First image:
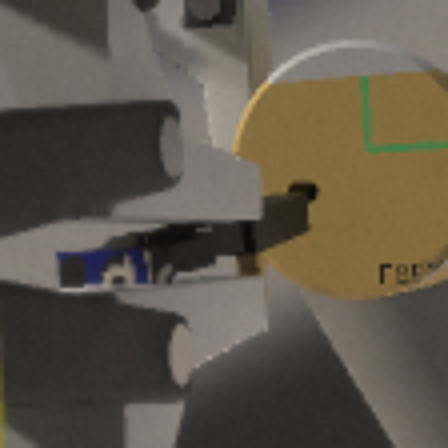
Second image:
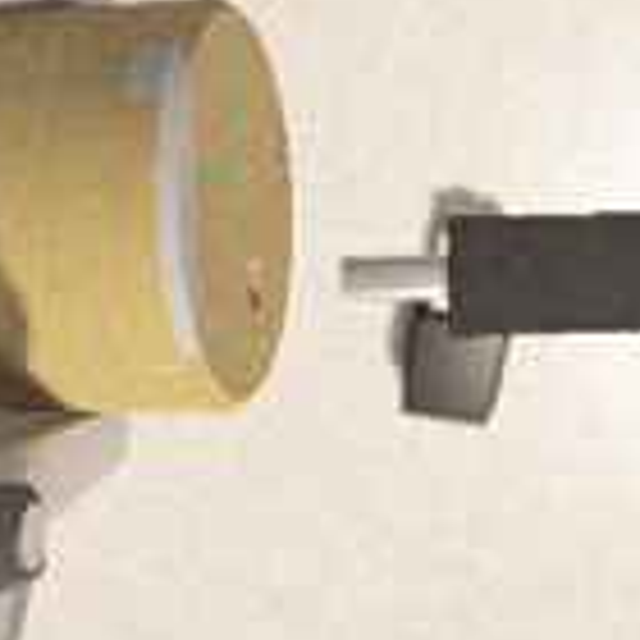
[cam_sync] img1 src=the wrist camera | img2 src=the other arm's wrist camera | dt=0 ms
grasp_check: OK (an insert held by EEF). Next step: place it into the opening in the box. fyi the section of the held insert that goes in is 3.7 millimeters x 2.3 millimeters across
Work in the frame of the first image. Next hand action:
Swing the insert's rear end 6 degrees toward the top of the picture, pivoting on its tip. Shift the insert 2 mm toward the top of the picture. Then guide it straight in.

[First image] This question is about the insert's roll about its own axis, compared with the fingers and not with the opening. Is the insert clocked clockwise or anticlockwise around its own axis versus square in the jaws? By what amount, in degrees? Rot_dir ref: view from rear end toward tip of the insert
Can't tell exactly from this view: probably between 20 degrees clockwise and 12 degrees anticlockwise. I'd look again from closer, or from another side.
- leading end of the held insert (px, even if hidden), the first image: [289, 206]
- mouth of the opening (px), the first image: [302, 192]
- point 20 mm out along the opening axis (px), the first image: [251, 187]
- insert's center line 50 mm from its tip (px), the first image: [123, 264]
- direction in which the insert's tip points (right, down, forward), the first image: [0.27, -0.17, 0.95]
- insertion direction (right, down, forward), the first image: [0.28, -0.06, 0.96]
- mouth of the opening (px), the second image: [254, 284]
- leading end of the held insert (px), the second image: [341, 278]
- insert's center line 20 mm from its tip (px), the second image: [592, 271]
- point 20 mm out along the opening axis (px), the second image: [504, 280]
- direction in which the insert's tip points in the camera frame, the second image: [-0.97, 0.03, 0.23]
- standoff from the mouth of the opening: 7 mm
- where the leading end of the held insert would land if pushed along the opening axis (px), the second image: [261, 280]
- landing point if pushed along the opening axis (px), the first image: [305, 207]

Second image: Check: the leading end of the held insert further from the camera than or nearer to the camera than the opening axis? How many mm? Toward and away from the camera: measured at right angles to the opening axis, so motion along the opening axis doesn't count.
further, 2 mm

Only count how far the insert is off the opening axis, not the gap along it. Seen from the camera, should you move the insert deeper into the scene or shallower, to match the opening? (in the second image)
Shallower
